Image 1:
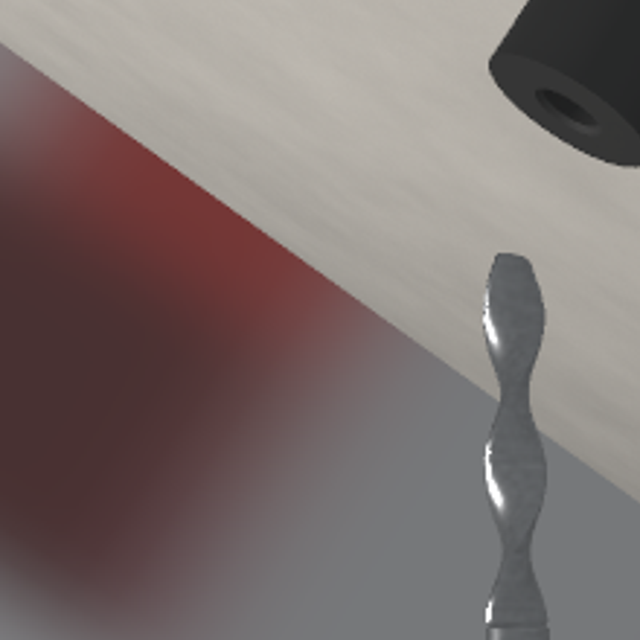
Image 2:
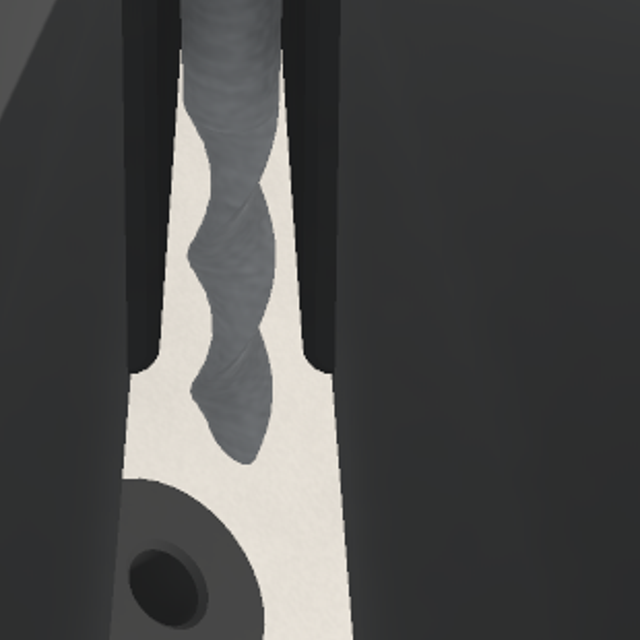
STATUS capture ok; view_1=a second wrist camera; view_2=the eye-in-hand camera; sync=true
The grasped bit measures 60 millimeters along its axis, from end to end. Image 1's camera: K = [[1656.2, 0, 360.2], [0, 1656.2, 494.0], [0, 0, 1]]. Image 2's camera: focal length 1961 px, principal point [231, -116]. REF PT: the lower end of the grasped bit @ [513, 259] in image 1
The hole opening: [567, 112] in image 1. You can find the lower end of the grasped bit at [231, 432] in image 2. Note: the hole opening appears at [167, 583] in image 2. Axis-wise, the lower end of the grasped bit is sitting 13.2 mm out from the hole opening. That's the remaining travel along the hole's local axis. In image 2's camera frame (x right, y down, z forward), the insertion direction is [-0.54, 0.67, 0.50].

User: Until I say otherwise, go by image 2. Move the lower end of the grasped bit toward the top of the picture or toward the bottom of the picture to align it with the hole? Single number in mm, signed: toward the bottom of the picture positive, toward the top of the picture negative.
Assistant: 4.5

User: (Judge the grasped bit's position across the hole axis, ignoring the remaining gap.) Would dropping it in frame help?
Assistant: Yes

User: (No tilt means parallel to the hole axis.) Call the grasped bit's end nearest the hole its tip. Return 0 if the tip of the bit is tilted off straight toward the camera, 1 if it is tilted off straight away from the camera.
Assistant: 1

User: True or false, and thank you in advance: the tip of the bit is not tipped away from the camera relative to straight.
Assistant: False

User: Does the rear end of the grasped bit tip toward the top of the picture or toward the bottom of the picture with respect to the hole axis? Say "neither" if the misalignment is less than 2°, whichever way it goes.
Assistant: up
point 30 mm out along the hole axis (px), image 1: [386, 390]
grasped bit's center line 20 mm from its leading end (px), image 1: [515, 476]
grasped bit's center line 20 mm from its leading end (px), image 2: [231, 248]
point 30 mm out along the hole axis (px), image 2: [411, 355]
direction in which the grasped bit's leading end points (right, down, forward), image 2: [0.00, 0.77, 0.64]
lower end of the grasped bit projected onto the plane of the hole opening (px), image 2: [133, 528]
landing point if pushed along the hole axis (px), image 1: [590, 140]
